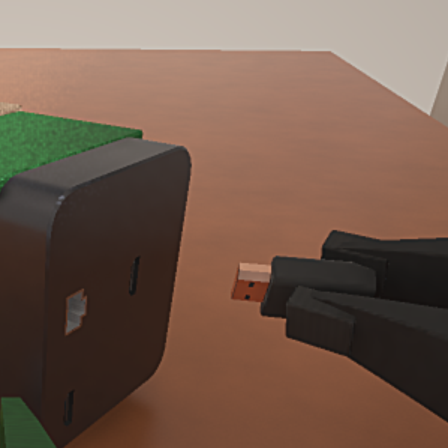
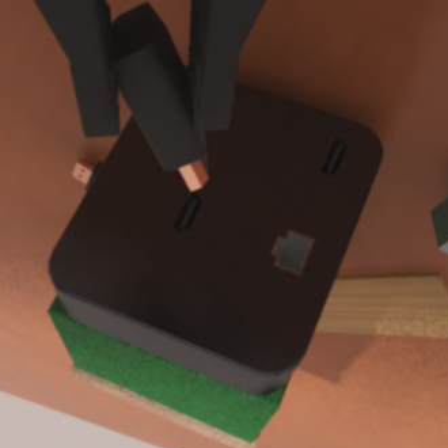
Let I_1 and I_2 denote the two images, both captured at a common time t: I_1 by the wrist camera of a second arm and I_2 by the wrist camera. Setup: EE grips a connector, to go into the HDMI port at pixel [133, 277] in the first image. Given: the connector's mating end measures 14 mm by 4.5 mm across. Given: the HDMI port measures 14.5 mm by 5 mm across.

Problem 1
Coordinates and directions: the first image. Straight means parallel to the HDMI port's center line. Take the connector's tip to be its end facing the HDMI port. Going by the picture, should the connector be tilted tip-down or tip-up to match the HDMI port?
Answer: tip-up
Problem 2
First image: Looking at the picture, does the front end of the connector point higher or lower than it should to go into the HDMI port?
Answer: lower
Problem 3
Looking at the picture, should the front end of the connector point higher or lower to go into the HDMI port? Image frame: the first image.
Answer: higher
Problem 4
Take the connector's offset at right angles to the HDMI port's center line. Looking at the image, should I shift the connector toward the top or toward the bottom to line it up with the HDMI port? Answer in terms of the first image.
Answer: Shift it toward the bottom of the image.
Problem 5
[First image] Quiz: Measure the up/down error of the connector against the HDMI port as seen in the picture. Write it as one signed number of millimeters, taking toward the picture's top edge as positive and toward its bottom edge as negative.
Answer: +7 mm
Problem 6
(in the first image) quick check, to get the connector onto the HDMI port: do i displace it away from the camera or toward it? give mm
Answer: away from the camera, 11 mm
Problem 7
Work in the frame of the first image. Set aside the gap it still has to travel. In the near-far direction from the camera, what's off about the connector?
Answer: It's too near the camera.
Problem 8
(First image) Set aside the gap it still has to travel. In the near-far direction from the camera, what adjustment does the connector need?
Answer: Move it farther from the camera.
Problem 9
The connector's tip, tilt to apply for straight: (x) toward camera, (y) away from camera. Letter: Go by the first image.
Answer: y
